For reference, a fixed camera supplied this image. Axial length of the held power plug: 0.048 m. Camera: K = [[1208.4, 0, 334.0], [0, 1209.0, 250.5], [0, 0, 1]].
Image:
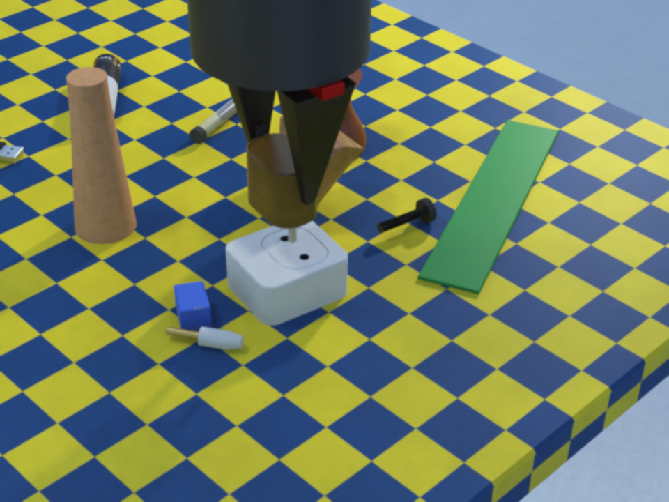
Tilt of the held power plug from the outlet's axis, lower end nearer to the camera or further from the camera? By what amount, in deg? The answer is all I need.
0°

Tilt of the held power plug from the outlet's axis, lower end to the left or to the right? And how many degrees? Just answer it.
0°

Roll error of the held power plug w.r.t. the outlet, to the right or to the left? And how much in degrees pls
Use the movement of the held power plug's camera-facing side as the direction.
0°

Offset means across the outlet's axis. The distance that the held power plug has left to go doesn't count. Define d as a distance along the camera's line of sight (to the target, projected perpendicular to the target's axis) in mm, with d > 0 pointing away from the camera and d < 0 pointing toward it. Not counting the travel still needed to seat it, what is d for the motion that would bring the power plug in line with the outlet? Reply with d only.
3

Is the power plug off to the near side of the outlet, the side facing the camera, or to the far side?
near

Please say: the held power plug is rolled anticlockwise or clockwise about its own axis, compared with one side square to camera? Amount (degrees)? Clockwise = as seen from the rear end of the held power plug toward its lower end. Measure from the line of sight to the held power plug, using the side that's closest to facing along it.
31° anticlockwise

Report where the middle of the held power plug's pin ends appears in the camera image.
(282, 231)

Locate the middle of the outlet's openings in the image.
(294, 247)

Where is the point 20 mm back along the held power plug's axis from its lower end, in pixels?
(281, 199)

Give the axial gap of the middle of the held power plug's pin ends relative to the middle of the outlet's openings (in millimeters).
13

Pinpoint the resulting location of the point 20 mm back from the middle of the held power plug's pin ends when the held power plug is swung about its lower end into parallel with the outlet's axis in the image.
(281, 199)

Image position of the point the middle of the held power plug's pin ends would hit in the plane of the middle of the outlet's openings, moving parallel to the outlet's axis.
(282, 251)
